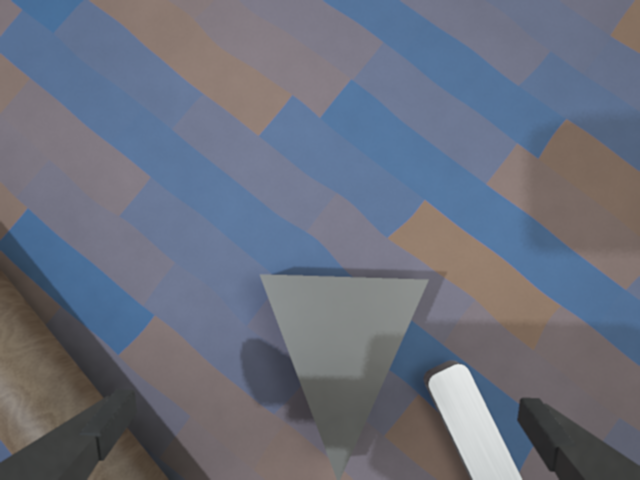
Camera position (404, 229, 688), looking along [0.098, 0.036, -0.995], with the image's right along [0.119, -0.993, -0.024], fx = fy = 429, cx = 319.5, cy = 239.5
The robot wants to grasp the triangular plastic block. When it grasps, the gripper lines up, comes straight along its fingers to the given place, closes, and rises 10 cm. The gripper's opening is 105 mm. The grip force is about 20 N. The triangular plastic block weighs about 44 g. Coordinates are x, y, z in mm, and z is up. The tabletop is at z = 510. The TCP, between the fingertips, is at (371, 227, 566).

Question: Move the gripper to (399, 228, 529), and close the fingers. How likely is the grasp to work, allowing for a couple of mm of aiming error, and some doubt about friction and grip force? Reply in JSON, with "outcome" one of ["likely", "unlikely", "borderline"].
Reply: {"outcome": "borderline"}

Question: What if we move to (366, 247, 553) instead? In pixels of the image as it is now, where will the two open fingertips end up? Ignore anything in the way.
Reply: (87, 398) and (429, 405)

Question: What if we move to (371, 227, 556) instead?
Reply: (150, 392) and (503, 399)

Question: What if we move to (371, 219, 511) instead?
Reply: (216, 366) and (478, 371)

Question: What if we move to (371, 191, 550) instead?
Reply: (271, 402) and (613, 409)
